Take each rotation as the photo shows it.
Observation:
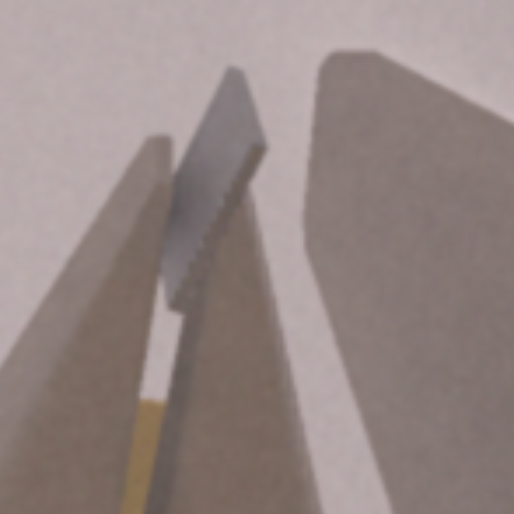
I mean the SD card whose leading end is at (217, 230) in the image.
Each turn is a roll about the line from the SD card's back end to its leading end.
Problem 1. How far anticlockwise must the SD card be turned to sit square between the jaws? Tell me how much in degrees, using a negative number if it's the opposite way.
+18
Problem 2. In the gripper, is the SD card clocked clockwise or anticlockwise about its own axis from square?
Clockwise
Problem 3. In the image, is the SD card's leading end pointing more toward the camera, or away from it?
Toward
